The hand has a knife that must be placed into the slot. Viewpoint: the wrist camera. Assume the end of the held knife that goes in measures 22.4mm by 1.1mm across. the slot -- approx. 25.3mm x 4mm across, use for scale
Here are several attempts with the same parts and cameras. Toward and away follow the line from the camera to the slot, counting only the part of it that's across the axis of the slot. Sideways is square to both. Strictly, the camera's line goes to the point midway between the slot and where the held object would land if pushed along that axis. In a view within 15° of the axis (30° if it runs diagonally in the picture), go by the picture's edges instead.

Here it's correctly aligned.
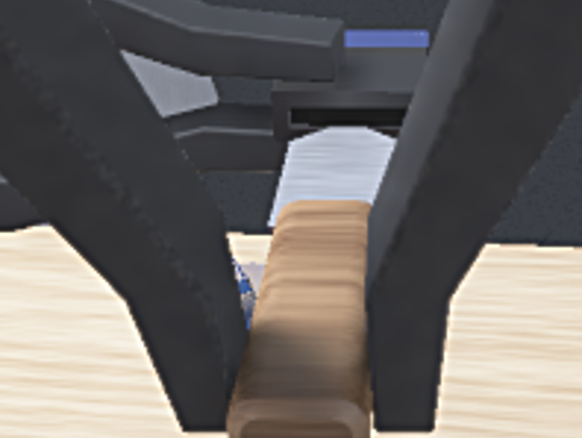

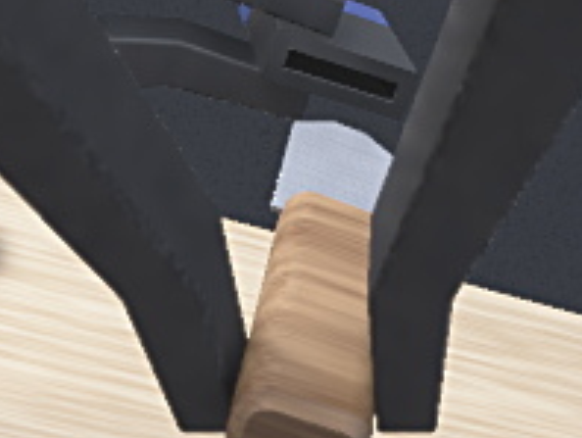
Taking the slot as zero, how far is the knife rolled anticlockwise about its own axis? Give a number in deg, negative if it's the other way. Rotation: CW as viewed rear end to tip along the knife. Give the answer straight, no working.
1

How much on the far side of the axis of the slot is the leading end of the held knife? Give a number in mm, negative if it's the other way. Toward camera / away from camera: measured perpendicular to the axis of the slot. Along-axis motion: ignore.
4

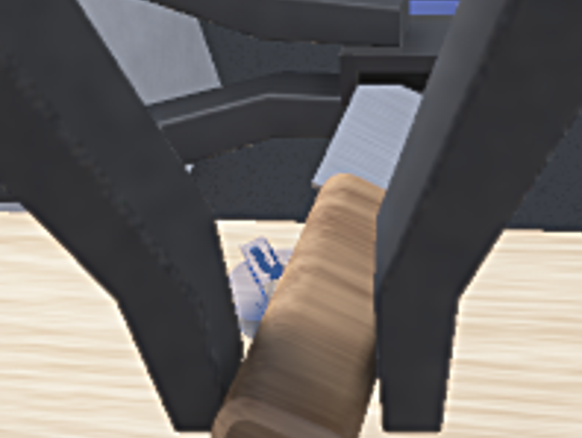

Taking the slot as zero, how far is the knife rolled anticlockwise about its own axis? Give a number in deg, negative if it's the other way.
-24

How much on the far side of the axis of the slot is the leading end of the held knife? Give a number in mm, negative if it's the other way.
-2

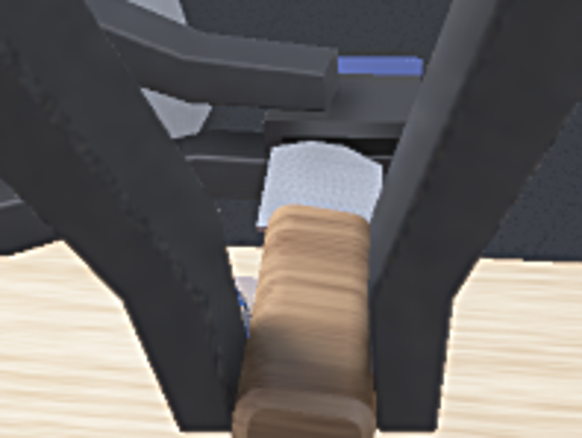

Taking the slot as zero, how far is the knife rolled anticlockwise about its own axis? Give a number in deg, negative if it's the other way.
-11

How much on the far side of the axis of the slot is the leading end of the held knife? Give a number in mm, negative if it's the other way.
0

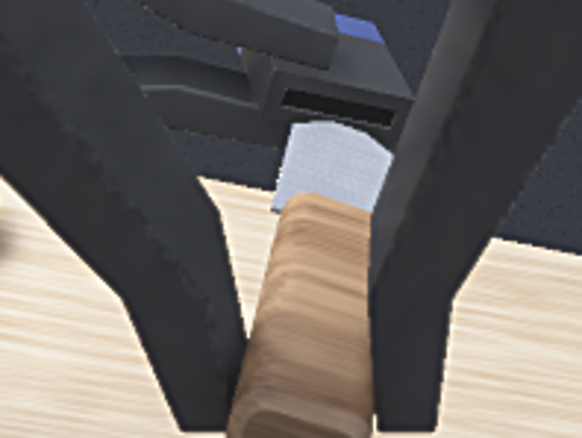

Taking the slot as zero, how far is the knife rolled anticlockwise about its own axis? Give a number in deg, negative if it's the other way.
-1

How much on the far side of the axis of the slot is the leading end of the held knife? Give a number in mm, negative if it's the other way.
-3

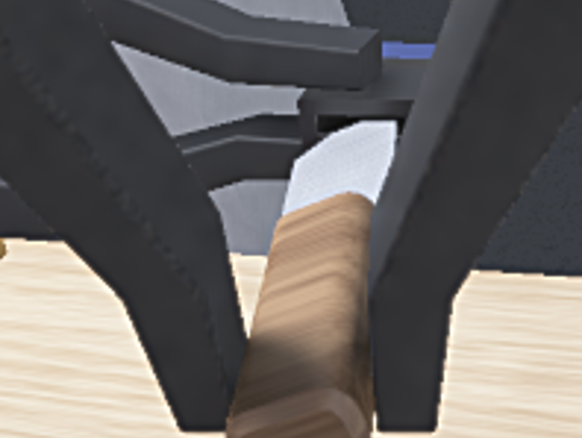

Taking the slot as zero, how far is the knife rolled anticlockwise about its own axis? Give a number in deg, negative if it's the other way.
20

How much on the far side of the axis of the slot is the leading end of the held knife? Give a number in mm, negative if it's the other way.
3
